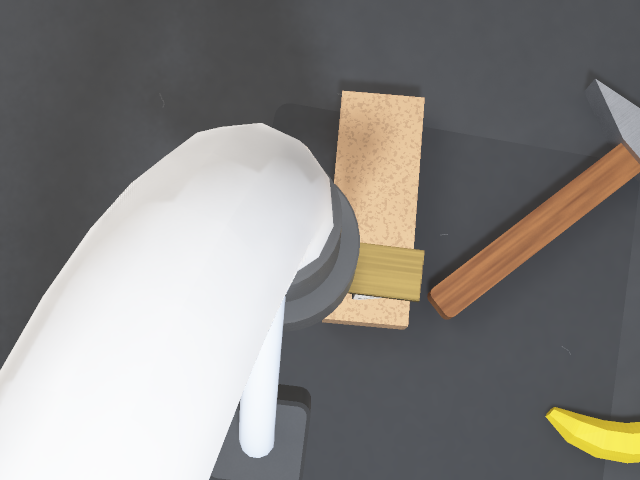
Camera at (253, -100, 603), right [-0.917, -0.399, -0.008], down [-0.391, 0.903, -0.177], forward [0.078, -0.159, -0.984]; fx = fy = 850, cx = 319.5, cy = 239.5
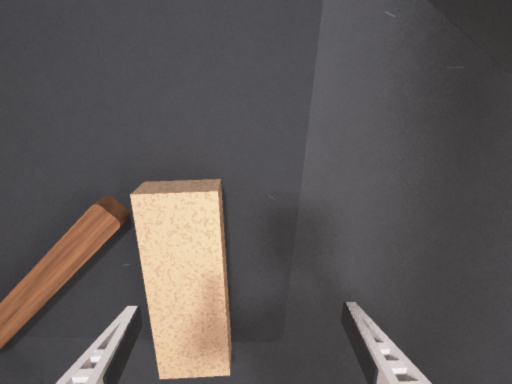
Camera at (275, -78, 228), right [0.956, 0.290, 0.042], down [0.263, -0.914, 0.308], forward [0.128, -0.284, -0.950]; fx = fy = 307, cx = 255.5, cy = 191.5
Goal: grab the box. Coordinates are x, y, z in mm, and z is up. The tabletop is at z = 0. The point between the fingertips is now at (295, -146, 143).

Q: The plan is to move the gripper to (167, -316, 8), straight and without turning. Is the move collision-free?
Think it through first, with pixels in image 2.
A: Path of the gripper's tip: (243, 313) to (44, 333)
Height above the table: 143 mm to 8 mm
After 229 mm, a finger hits the hammer at (9, 337).
Answer: No.

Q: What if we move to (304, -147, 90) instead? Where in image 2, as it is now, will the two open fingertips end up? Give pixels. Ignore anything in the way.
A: (192, 248) and (324, 247)

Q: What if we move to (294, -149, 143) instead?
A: (139, 324) and (337, 320)

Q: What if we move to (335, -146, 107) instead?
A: (255, 280) and (398, 277)

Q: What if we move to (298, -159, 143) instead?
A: (144, 348) and (336, 344)

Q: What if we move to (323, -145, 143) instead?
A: (224, 332) and (416, 328)

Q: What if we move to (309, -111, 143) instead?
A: (210, 235) and (425, 233)
